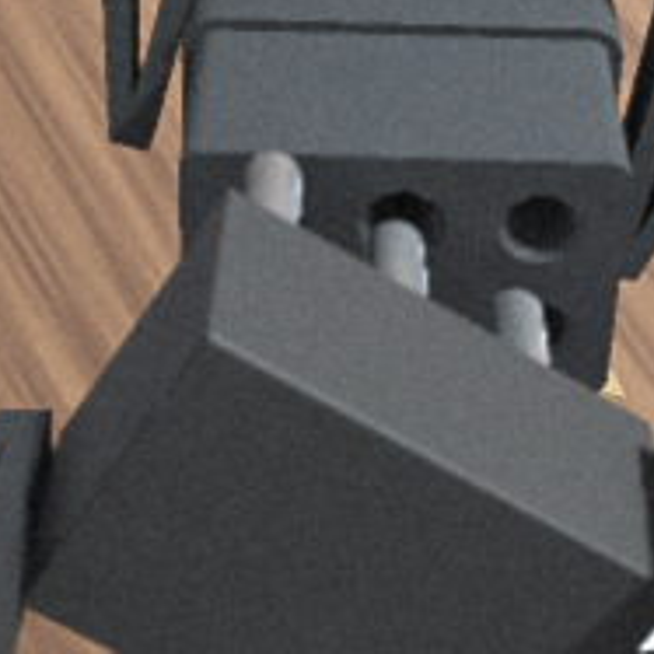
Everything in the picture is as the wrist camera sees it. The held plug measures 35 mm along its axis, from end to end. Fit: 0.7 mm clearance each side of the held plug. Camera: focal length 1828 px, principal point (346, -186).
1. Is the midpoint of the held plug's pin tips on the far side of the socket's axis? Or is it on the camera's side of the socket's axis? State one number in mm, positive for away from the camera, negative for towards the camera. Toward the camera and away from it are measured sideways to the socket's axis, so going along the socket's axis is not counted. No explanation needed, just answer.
-2
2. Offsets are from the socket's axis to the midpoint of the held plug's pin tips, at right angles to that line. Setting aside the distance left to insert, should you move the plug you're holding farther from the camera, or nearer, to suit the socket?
Farther
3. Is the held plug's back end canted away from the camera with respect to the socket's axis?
No
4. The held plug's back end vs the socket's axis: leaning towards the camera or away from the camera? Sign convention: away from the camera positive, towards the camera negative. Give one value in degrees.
-9.3
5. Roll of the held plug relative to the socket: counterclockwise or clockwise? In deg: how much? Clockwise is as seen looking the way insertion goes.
Clockwise, 30.8°
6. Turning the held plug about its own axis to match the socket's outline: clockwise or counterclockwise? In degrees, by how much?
Counterclockwise, 30.8°
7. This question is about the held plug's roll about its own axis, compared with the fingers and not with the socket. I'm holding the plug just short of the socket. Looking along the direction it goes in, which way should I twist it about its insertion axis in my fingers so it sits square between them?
Counterclockwise
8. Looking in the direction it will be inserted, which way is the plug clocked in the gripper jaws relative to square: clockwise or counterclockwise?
Clockwise
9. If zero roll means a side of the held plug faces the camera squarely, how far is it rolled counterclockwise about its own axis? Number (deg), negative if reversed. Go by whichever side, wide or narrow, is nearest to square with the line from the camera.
-31.6
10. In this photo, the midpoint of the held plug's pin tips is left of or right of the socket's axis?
Left
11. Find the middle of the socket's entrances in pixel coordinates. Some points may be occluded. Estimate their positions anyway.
(399, 278)
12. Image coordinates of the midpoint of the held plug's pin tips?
(355, 298)
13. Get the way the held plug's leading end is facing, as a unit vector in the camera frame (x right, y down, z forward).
[0.01, -0.31, 0.95]
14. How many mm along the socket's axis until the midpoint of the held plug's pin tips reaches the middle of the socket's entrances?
5 mm
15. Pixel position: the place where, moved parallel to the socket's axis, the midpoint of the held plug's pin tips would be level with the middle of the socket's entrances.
(356, 258)
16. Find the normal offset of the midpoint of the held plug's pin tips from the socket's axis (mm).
4 mm
